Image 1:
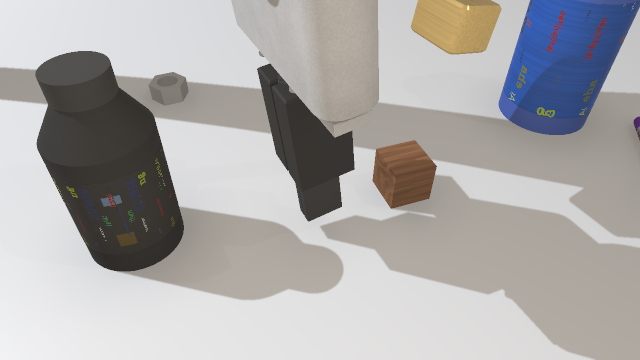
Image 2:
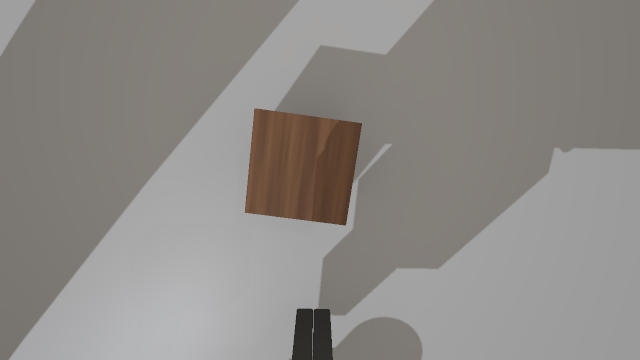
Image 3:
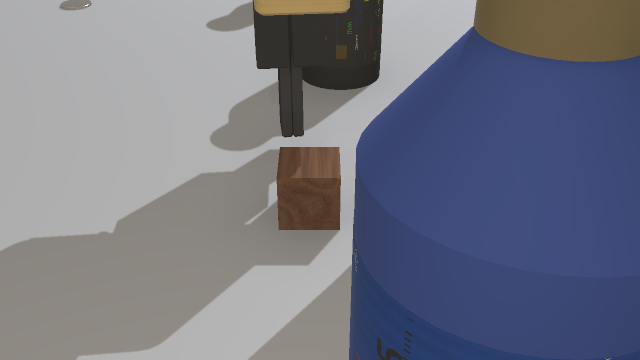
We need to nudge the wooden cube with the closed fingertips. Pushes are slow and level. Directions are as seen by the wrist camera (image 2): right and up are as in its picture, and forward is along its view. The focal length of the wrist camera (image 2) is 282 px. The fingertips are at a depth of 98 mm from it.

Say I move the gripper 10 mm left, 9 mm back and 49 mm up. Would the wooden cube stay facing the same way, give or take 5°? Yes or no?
No

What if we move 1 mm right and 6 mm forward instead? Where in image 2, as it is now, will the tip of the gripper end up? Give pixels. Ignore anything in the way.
(316, 323)
